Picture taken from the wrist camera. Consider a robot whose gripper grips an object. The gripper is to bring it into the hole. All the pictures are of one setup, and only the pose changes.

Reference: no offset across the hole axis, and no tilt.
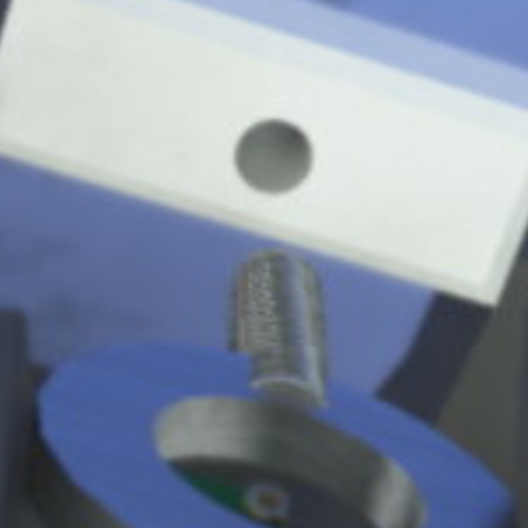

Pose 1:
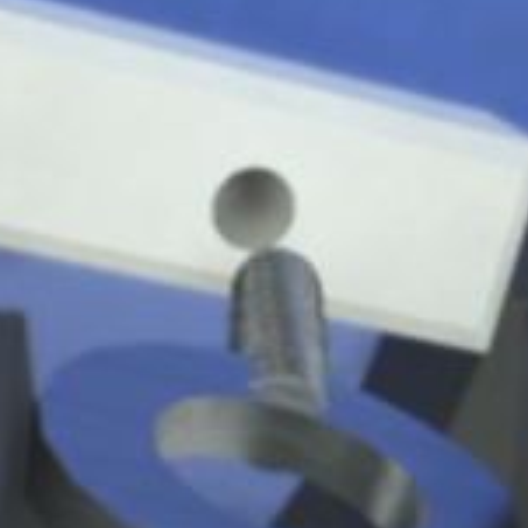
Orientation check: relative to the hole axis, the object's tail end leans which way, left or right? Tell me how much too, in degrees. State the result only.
12° left
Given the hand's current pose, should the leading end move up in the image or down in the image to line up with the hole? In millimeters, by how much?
2 mm up
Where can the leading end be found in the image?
(276, 288)
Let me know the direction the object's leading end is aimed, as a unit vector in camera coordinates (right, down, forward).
[-0.02, -0.29, 0.96]

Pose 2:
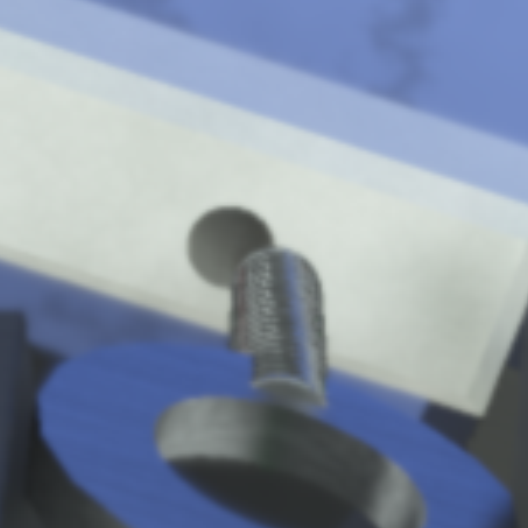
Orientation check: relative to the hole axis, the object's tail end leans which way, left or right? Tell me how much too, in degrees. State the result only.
4° right
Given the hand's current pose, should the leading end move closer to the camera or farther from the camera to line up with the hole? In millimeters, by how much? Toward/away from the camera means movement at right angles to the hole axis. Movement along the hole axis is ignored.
1 mm farther
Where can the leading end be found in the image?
(276, 288)
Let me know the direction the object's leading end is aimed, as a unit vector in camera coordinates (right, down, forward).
[-0.02, -0.29, 0.96]

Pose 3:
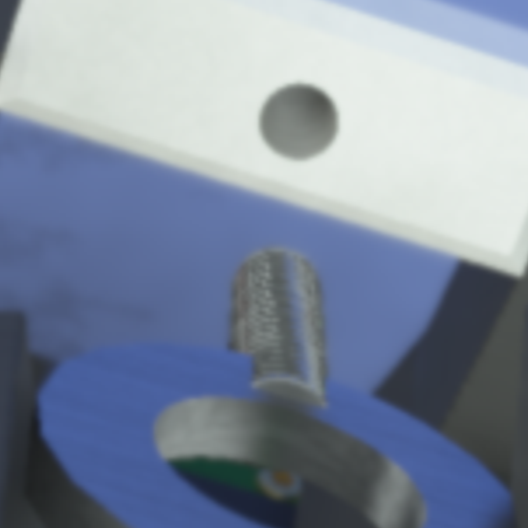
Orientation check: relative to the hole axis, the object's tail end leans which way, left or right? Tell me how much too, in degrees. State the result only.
0°
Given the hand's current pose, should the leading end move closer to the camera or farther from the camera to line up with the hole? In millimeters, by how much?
3 mm closer
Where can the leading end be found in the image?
(276, 288)
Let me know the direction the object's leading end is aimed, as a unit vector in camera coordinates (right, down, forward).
[-0.02, -0.29, 0.96]

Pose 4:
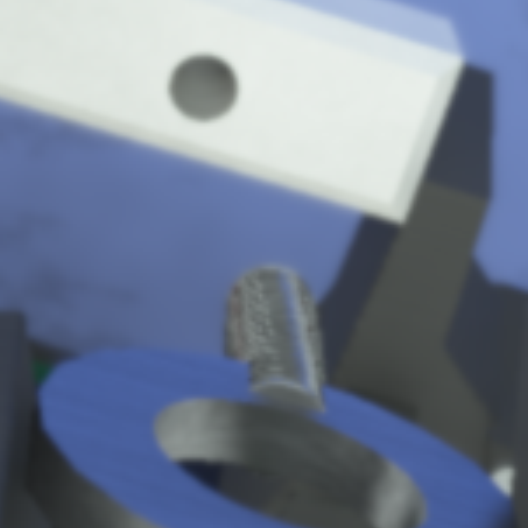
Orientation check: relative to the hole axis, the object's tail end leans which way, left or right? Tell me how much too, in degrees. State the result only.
1° right
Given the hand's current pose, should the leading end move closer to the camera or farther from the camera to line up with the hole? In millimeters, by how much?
1 mm closer
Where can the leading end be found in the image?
(270, 306)
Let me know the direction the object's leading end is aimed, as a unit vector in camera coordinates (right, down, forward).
[-0.03, -0.25, 0.97]
